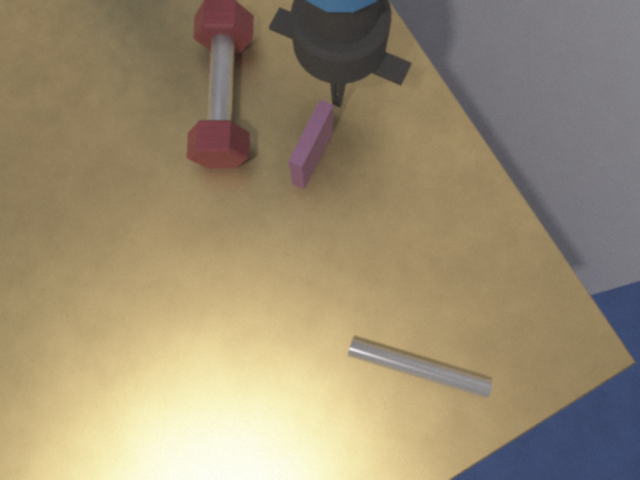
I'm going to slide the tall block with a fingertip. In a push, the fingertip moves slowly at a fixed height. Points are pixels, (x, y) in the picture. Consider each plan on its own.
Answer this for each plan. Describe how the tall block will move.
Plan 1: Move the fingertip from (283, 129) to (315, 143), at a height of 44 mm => It starts to tip over.
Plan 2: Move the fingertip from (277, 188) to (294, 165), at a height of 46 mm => It slides along with almost no turn.
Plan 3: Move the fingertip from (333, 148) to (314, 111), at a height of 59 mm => It starts to tip over.
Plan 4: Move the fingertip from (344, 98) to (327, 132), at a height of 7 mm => It slides along with almost no turn.
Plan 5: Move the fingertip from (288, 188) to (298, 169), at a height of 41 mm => It slides along with almost no turn.
